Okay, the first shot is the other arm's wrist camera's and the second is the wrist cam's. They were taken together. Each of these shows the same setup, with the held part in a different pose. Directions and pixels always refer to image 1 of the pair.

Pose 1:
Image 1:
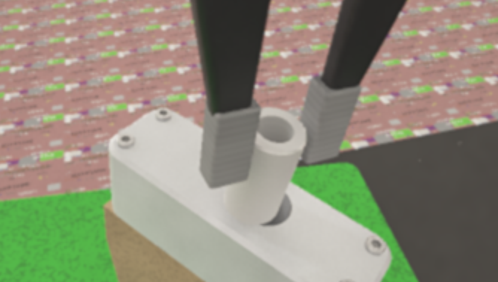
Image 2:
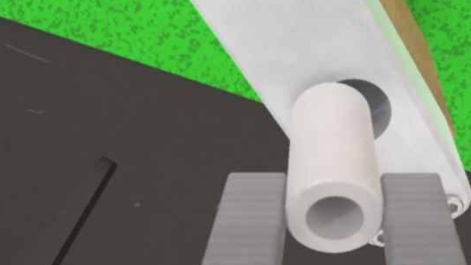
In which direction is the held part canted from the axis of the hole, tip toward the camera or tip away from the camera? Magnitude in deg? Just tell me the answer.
2 degrees away

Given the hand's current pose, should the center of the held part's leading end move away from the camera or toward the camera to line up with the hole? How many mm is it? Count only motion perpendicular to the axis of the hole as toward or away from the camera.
2 mm away
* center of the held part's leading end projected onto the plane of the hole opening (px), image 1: [250, 205]

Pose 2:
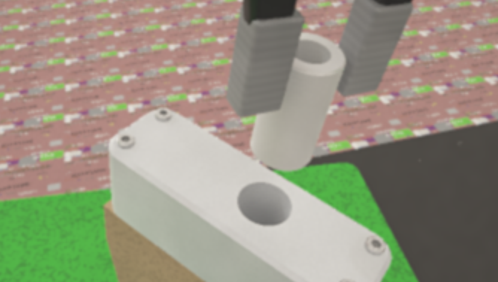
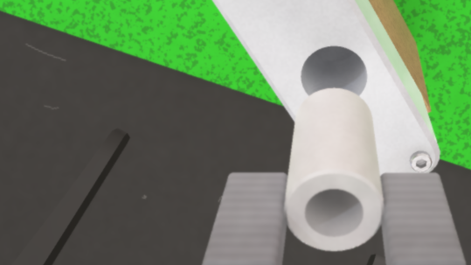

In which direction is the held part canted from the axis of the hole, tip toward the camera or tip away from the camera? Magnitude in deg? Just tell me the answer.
0 degrees

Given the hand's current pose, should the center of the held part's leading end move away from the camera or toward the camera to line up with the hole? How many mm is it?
0 mm
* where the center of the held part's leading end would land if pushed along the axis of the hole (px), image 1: [264, 203]

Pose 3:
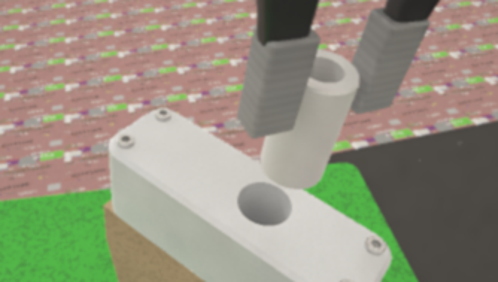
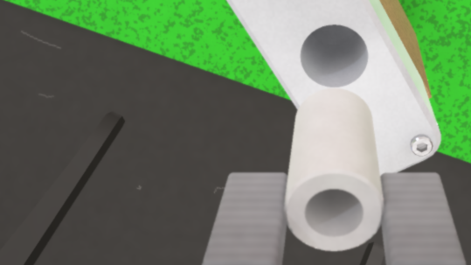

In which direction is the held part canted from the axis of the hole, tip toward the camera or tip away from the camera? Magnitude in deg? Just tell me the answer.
0 degrees

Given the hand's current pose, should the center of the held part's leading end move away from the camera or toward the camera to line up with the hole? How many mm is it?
4 mm away
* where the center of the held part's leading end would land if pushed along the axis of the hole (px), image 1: [273, 218]

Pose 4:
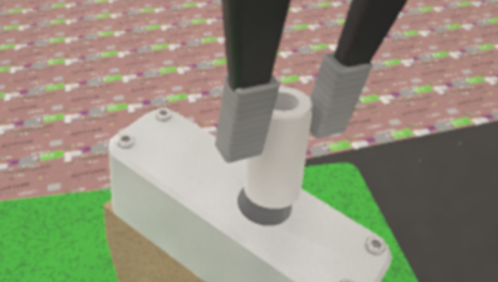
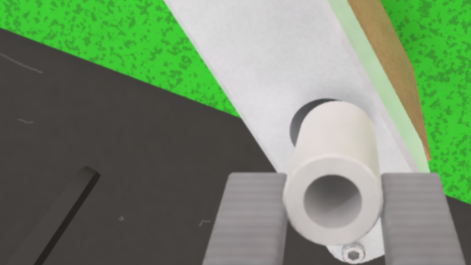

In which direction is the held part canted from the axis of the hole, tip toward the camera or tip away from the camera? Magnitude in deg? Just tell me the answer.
7 degrees toward

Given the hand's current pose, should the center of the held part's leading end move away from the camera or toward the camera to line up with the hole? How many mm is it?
2 mm toward
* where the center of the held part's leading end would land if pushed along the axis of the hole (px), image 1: [269, 198]
